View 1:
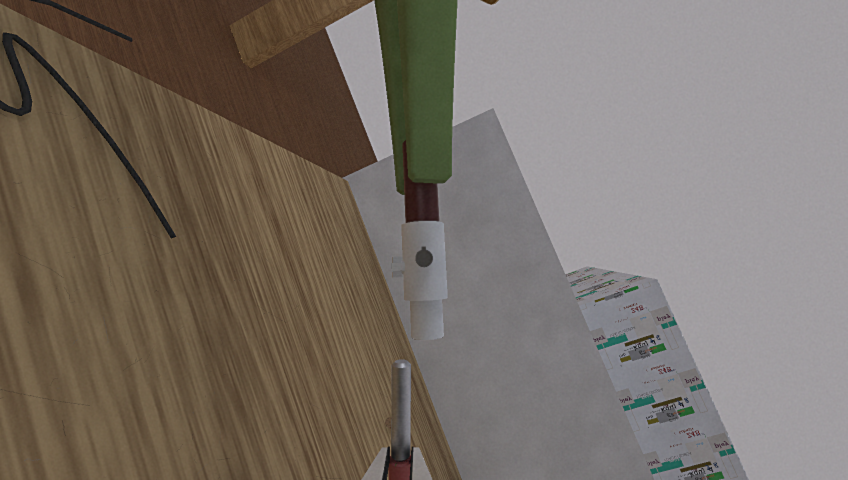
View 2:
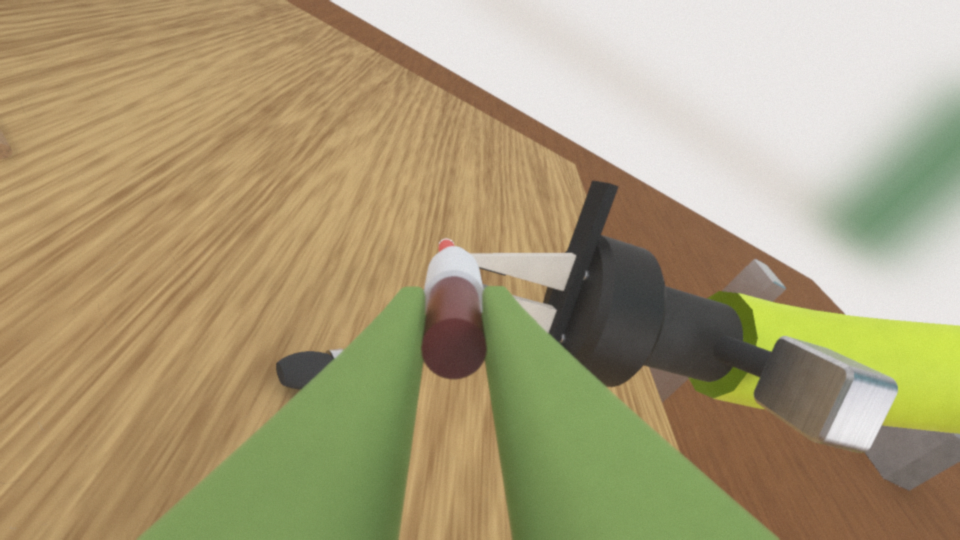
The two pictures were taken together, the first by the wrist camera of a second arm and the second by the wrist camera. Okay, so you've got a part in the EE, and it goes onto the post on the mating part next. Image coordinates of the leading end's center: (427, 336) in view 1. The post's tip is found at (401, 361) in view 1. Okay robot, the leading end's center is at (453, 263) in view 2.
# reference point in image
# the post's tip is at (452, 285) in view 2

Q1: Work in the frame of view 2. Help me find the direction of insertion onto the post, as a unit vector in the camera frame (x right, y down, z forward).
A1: [-0.09, -0.20, 0.98]
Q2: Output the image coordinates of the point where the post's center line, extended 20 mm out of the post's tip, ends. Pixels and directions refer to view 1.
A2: (401, 312)
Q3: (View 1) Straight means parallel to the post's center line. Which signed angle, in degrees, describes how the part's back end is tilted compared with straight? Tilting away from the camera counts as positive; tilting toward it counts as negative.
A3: +2°
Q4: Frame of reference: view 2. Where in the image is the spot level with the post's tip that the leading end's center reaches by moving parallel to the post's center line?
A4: (452, 259)
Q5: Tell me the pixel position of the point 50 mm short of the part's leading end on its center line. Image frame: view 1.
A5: (422, 221)
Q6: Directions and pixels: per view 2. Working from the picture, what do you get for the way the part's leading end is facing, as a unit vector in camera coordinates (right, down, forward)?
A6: [-0.05, -0.24, 0.97]
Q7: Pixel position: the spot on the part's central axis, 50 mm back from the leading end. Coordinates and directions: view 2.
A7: (453, 301)
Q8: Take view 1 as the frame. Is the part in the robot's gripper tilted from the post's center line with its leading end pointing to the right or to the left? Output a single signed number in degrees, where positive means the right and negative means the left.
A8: 3
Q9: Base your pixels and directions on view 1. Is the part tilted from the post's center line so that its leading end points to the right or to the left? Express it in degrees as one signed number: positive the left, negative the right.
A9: -3
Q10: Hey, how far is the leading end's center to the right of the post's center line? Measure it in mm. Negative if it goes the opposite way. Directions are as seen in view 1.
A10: 11
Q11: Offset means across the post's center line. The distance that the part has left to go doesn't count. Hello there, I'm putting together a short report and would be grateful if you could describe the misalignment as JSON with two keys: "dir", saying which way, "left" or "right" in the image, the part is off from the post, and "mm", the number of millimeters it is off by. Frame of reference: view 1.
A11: {"dir": "right", "mm": 11}
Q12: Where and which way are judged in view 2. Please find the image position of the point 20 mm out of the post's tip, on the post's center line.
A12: (454, 298)
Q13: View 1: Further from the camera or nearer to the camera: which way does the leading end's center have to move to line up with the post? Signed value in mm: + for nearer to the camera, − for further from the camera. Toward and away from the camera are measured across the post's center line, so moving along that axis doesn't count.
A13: 3
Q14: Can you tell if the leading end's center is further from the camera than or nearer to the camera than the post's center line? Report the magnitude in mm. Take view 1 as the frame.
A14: Further, 3 mm
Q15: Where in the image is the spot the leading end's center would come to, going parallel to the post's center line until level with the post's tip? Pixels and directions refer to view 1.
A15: (427, 358)
